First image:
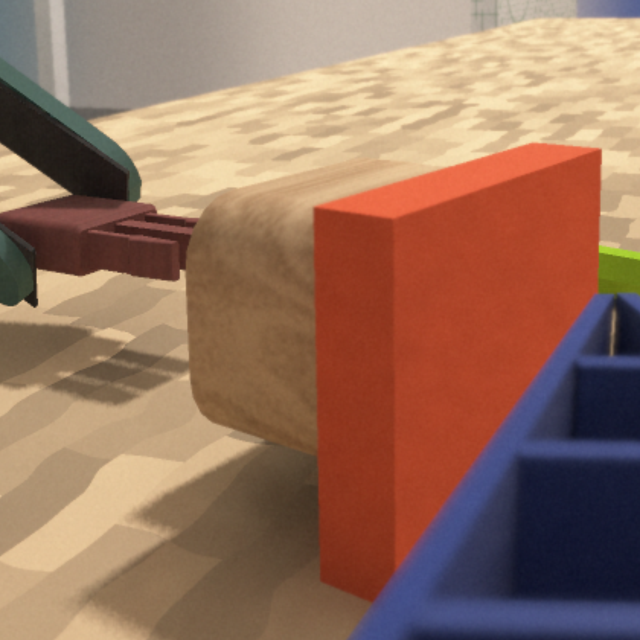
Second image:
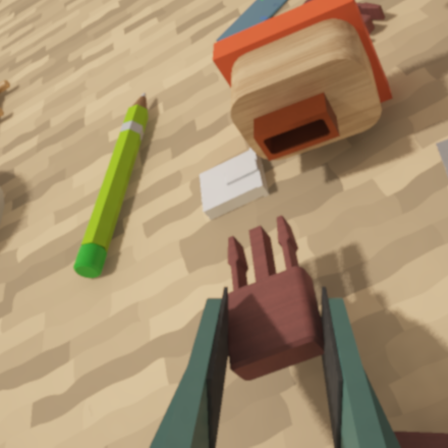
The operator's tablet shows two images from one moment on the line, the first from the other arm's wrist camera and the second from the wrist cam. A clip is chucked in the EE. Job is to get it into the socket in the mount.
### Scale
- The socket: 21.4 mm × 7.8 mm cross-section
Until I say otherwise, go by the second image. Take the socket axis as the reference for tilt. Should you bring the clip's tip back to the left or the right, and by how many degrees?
The right, 6°

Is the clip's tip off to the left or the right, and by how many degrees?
The left, 6°

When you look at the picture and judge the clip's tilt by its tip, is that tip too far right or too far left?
The tip is too far left.

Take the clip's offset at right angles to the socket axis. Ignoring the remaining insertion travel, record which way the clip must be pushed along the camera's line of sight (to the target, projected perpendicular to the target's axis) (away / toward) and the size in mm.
Toward, 11.2 mm

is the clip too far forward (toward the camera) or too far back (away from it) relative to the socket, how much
too far back, 11.2 mm

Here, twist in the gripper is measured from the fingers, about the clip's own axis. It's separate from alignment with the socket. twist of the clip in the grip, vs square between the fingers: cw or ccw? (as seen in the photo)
ccw

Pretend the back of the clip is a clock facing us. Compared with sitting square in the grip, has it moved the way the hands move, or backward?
It has moved backward, 26°.

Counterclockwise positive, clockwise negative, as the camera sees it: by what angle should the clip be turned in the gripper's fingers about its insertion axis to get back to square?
-26°

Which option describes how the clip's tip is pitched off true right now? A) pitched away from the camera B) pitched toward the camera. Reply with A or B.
A

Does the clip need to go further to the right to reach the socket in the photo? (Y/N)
Y

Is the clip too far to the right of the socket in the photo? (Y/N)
N

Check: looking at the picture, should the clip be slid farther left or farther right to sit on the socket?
Farther right
